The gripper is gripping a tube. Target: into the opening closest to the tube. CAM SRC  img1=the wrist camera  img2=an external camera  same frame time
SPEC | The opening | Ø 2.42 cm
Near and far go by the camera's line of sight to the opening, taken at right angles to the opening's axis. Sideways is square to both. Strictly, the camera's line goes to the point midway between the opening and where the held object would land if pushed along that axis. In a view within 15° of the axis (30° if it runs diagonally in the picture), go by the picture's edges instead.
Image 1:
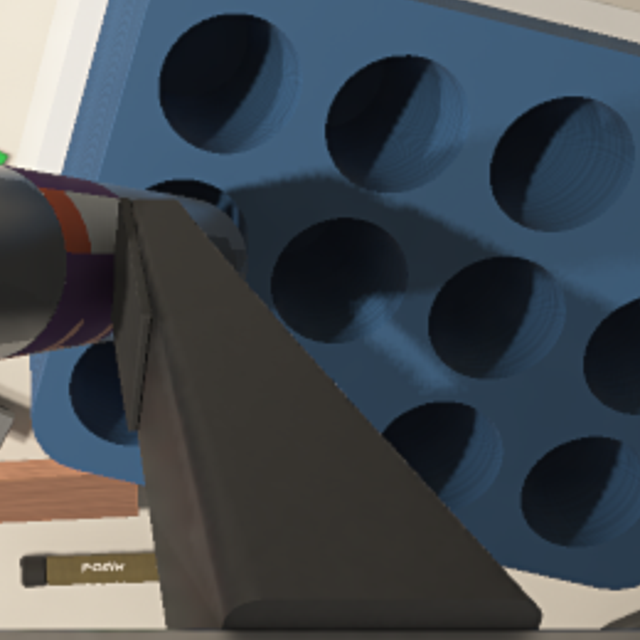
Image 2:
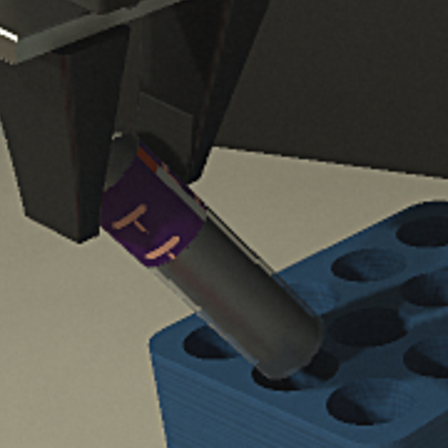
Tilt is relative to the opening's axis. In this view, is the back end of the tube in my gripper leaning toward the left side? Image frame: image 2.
Yes
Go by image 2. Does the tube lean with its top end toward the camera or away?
toward
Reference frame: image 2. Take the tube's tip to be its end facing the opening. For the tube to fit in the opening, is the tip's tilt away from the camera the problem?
Yes
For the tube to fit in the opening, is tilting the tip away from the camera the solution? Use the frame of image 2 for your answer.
No
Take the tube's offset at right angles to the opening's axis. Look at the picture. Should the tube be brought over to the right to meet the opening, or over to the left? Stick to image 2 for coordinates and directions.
left
